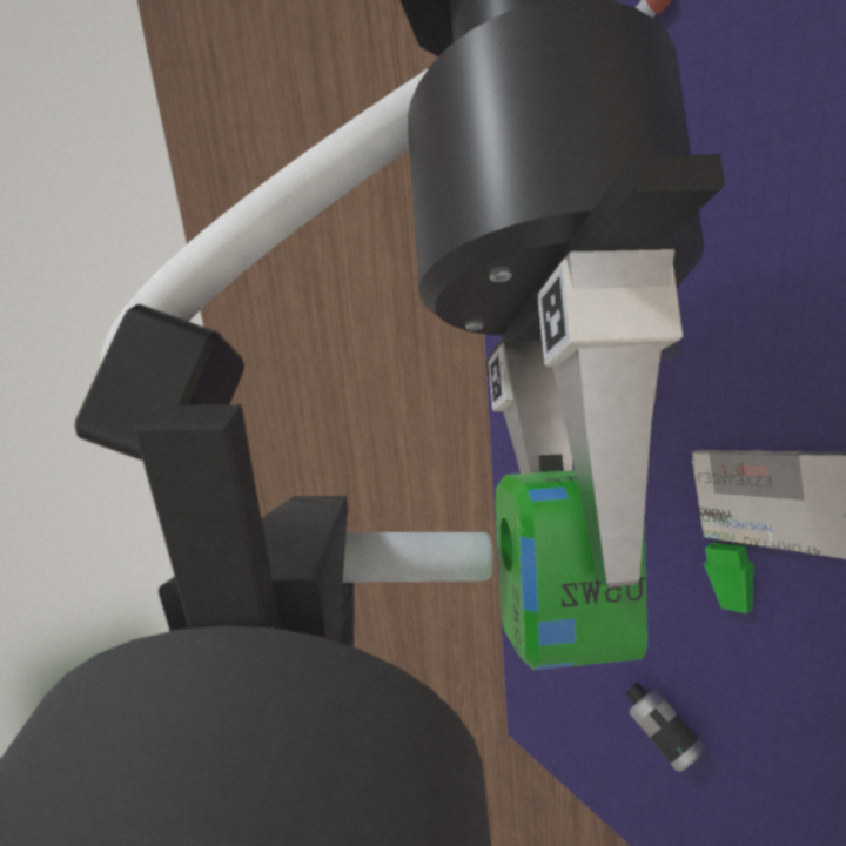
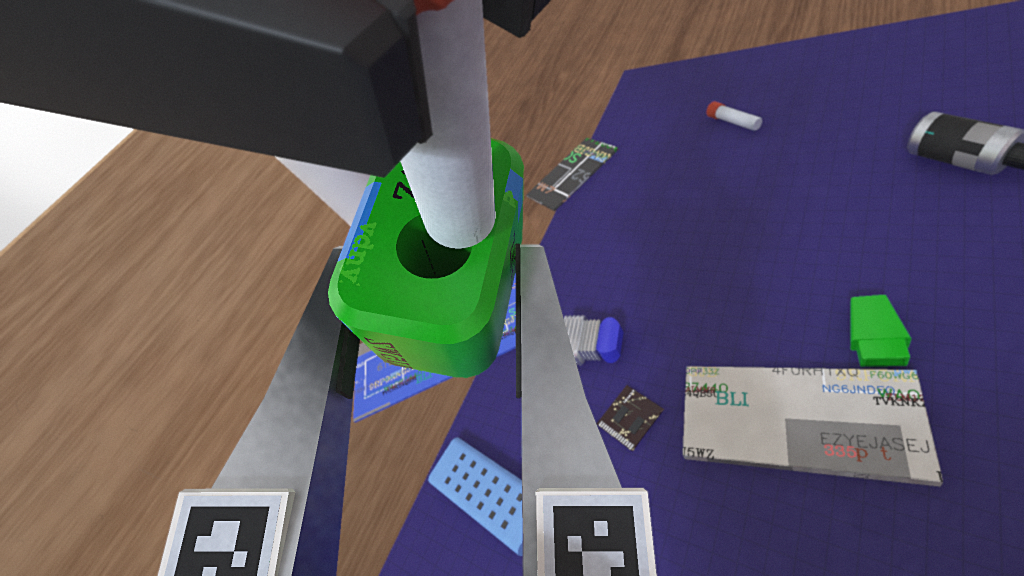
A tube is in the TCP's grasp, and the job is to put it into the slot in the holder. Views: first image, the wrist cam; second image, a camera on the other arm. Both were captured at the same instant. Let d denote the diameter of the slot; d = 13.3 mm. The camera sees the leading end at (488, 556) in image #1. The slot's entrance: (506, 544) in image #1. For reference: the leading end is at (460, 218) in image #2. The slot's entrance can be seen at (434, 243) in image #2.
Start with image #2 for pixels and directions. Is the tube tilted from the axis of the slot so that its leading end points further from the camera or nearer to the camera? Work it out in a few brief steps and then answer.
If it were straight, the tube would be seen about 33° from end-on
It's seen about 29° from end-on
Its rear end leans 33 - 29 = 4° nearer to the camera, so its leading end points further from the camera
So: further
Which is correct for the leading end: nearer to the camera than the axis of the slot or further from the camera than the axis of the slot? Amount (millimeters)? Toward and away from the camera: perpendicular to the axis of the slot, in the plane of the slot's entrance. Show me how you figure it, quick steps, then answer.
Image #2: leading end at (460, 218), slot at (434, 243)
Image #1: leading end at (488, 556), slot at (506, 544)
Let g be the gap along the axis, d the offset away from image #2's camera, and s the offset to the right in image #2
s ≈ 5.3 mm
In image #2 it looks 2.7 mm out along the axis: 0.51 g + 0.86 d - 0.05 s = 2.7
In image #1 it looks 4.6 mm out along the axis: 0.98 g - 0.04 d + 0.22 s = 4.6
Solving: g = 3.6 mm, d = 1.3 mm
So: 1.3 mm further
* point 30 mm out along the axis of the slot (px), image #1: (383, 554)
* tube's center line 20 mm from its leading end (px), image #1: (409, 556)
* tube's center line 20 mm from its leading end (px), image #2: (444, 144)
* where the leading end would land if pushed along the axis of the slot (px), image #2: (462, 229)
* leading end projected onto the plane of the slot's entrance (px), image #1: (502, 554)
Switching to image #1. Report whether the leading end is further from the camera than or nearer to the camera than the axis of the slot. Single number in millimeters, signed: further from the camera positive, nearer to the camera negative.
5.0
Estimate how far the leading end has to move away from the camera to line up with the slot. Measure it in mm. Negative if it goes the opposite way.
-5.0
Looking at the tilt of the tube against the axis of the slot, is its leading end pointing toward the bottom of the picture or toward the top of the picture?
down
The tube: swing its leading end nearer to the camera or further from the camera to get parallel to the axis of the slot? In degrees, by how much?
0 degrees
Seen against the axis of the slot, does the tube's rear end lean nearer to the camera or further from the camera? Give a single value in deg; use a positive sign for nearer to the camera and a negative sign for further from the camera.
0
